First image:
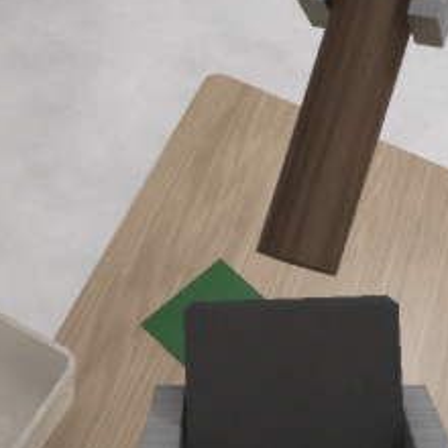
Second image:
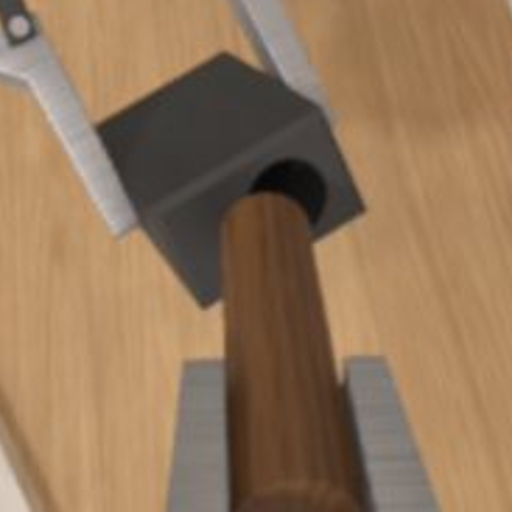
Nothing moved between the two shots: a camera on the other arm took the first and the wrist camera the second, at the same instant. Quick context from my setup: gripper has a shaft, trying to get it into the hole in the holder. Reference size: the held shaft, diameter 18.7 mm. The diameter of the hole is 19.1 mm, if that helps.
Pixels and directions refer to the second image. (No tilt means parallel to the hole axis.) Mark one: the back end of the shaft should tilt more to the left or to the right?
right
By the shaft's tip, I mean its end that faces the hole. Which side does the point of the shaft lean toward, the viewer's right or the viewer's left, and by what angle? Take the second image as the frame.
The viewer's right, 18°
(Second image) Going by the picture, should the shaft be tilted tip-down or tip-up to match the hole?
tip-down
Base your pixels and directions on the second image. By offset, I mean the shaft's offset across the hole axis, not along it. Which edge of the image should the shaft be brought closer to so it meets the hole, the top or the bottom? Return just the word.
top
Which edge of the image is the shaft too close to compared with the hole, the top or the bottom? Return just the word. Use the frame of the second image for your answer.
bottom
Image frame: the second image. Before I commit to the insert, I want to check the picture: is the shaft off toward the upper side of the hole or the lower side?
It's off toward the lower side in the picture.
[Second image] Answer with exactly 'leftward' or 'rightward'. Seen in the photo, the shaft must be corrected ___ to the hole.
rightward
